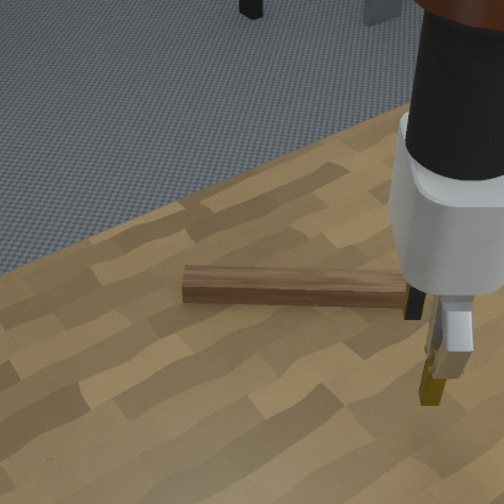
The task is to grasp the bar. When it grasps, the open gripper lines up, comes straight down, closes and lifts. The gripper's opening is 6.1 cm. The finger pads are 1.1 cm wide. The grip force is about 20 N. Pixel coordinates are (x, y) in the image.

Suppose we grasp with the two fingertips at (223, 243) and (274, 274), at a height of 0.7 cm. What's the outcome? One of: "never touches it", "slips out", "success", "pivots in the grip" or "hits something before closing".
hits something before closing
